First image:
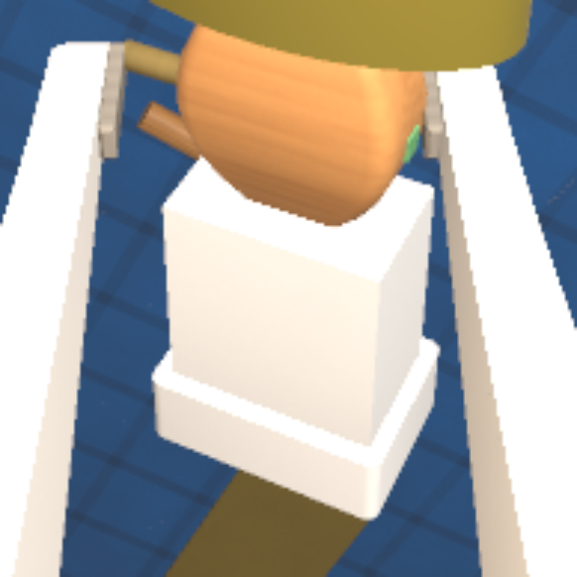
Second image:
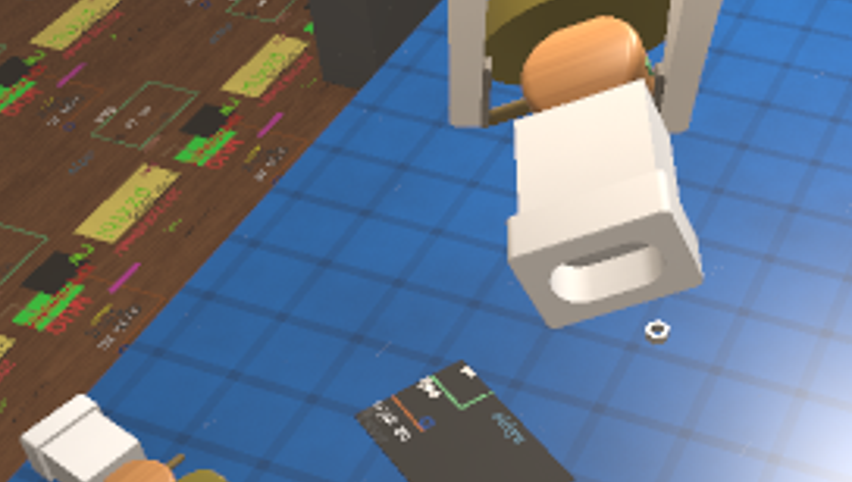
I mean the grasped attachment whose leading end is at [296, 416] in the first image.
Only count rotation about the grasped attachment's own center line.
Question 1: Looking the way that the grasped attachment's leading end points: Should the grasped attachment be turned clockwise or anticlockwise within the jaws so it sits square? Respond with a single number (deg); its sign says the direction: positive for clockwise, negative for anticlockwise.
-26

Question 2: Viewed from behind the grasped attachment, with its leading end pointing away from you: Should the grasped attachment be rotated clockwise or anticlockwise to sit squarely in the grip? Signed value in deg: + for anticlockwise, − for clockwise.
26
